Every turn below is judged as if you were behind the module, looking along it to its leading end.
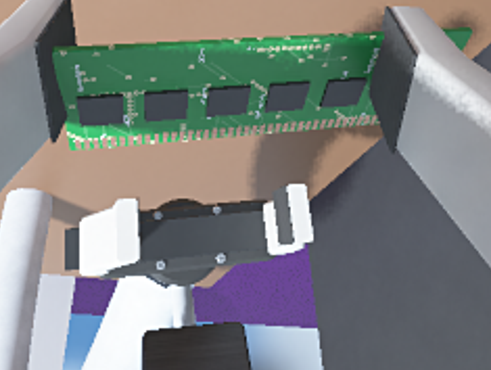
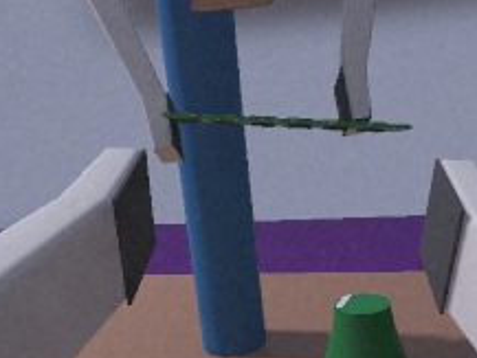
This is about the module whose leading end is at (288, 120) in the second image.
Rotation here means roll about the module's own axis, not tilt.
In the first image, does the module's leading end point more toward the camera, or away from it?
away
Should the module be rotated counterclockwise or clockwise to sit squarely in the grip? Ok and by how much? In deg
11° clockwise
